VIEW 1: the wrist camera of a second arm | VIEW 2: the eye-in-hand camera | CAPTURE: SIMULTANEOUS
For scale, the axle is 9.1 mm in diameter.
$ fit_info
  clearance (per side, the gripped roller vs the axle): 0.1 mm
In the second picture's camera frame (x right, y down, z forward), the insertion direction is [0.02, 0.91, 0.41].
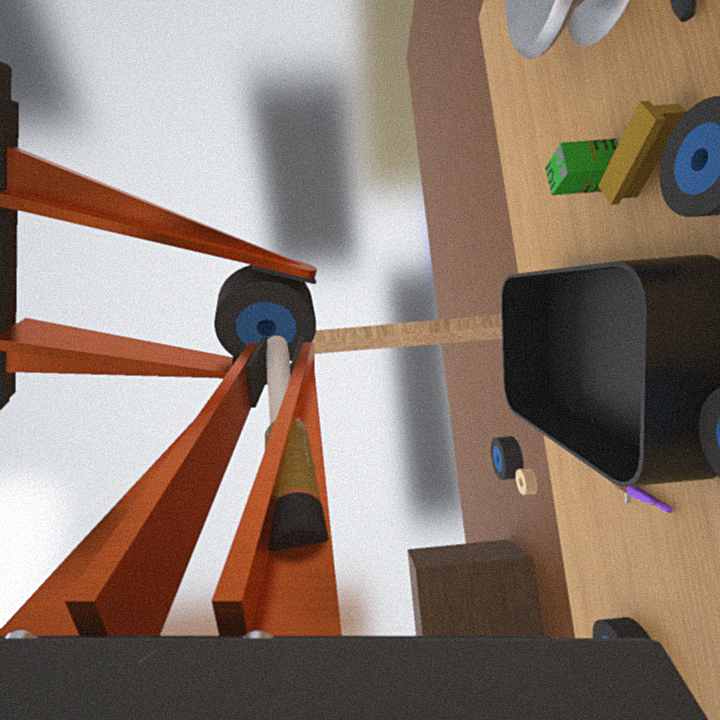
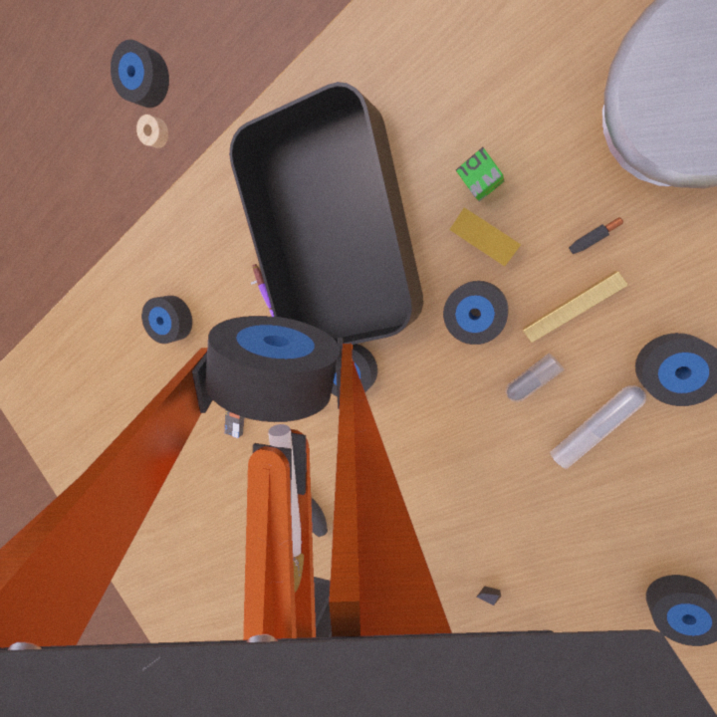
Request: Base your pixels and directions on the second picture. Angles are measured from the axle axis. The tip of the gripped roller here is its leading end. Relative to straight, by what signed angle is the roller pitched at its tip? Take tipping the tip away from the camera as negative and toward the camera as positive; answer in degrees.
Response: -5°
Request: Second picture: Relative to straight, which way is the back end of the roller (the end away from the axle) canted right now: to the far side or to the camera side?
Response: Camera side
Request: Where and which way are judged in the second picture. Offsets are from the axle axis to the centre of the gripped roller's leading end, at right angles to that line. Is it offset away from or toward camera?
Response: Toward
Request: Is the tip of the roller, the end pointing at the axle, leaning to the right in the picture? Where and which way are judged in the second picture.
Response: No
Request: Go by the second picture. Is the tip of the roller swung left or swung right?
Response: It's swung left.
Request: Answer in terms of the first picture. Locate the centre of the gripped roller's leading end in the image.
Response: (266, 327)
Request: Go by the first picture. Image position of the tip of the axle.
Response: (276, 345)
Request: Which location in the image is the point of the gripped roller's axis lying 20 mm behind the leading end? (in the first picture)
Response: (266, 306)
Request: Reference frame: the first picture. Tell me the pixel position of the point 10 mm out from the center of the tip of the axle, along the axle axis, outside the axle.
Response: (275, 337)
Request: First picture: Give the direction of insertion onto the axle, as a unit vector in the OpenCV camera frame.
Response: [0.21, 0.41, -0.89]
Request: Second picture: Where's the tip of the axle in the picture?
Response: (279, 430)
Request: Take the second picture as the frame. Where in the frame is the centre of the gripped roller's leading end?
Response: (270, 387)
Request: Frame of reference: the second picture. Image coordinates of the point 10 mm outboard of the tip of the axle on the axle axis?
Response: (276, 409)
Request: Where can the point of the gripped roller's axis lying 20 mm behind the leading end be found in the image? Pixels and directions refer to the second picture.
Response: (276, 341)
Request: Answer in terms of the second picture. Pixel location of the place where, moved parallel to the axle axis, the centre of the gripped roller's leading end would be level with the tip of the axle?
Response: (276, 435)
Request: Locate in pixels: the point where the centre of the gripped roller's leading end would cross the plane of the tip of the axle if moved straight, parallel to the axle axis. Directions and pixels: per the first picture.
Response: (267, 345)
